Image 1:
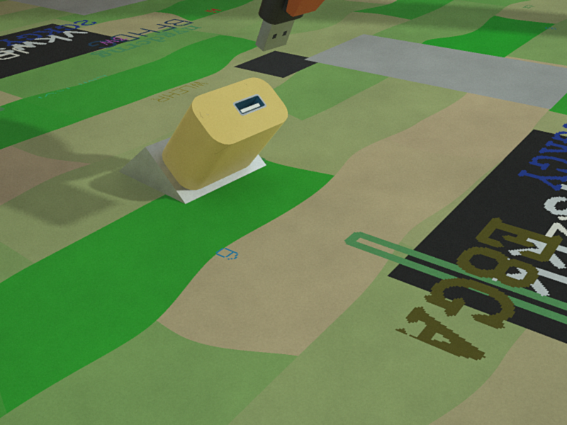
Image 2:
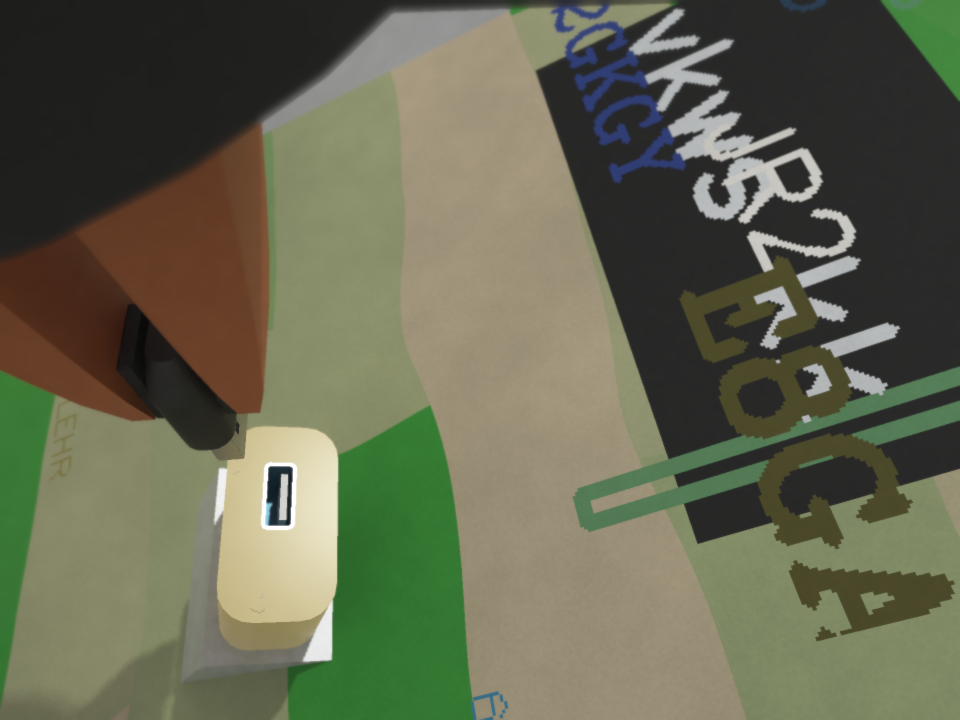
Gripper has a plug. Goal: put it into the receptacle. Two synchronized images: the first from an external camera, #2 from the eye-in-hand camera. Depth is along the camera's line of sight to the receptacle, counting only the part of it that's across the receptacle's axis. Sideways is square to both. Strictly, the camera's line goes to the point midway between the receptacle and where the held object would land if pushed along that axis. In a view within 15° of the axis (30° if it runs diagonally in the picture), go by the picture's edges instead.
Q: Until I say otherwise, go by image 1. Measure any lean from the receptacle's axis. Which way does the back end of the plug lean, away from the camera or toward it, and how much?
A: Away from the camera, 7.1 degrees.
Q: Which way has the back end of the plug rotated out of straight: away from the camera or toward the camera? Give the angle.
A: Away from the camera, 7.1°
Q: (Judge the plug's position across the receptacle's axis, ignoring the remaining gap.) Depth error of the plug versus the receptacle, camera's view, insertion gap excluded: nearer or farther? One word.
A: farther
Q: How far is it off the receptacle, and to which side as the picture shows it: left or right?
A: 6.2 mm to the left
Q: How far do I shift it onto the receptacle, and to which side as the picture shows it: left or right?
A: 6.2 mm to the right
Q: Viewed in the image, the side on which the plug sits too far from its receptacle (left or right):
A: Left
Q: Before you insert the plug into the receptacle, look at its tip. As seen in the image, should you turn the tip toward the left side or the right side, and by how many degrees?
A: The left side, 13.4 degrees
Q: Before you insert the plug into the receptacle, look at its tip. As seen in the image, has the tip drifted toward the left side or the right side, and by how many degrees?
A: The right side, 13.4 degrees
